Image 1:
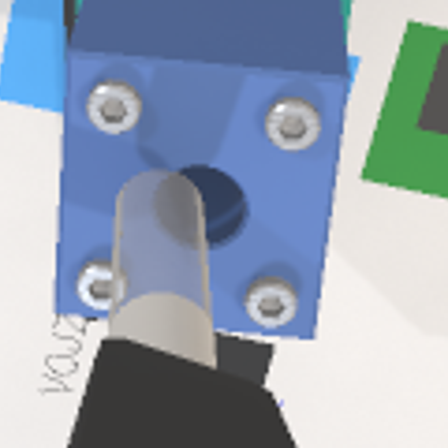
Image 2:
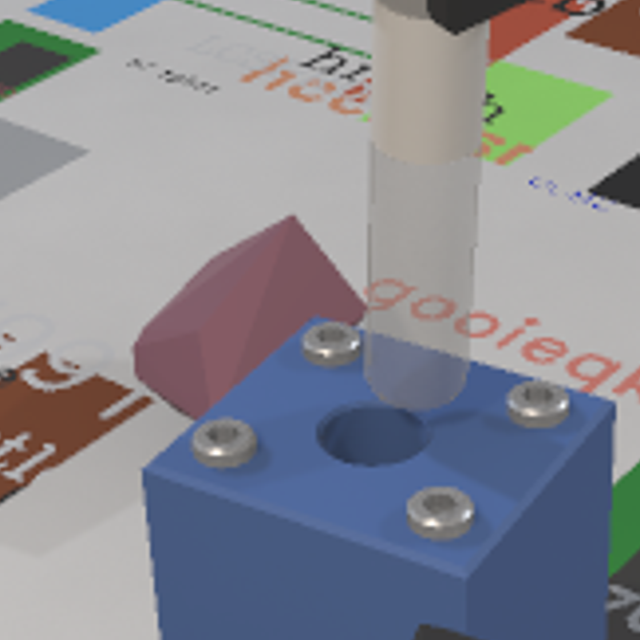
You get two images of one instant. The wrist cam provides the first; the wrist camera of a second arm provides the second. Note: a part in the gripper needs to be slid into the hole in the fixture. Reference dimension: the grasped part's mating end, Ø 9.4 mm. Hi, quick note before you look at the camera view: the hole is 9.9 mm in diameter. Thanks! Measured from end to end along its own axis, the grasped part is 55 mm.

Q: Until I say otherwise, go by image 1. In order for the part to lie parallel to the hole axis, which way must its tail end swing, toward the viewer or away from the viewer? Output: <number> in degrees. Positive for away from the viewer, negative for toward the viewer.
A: +5.5
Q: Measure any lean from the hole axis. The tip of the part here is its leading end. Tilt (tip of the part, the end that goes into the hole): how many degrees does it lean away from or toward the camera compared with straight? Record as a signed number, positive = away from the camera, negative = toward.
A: 5.5°
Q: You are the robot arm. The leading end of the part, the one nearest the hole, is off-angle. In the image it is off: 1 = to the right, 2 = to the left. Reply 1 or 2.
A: 2
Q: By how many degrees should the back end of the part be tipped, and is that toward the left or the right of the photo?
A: 3.7°, toward the left.
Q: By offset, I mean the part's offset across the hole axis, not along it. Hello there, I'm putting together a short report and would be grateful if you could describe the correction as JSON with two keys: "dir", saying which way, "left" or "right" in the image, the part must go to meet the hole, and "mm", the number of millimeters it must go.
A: {"dir": "right", "mm": 4.4}
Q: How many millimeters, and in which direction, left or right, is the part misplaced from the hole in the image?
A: 4.4 mm, left
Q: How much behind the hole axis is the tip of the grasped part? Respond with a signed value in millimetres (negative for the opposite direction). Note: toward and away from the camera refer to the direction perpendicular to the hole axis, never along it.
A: -1.9
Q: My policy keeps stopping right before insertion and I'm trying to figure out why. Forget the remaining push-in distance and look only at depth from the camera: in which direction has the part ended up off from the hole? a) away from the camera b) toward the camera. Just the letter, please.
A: b
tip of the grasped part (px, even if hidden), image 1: [159, 206]
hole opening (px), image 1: [200, 208]
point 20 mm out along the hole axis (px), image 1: [191, 315]
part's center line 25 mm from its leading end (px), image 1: [160, 327]
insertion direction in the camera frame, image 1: [0.07, -0.37, 0.92]
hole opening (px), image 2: [374, 432]
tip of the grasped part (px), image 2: [415, 381]
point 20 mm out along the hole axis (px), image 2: [368, 244]
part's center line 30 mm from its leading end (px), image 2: [427, 104]
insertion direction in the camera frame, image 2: [0.02, 0.83, 0.55]
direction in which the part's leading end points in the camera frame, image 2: [-0.02, 0.77, 0.64]
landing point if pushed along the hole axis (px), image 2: [416, 414]
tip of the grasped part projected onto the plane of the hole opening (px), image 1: [161, 188]
